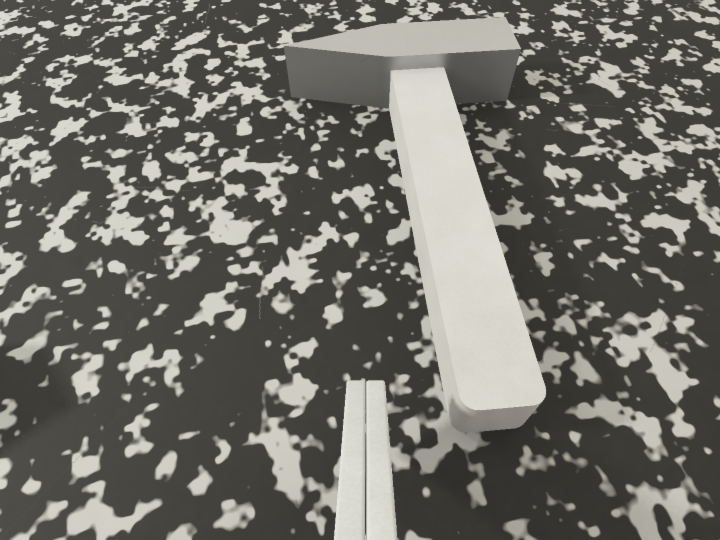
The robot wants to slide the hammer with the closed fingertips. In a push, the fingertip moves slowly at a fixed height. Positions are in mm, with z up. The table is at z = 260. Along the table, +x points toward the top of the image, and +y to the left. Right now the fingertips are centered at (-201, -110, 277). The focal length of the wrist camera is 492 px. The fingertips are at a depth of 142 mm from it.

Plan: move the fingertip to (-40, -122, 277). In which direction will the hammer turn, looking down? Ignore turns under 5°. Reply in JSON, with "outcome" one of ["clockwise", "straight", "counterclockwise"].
{"outcome": "straight"}

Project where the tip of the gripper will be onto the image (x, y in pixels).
(389, 78)

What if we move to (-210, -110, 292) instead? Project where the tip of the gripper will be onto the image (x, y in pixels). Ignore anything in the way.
(366, 427)
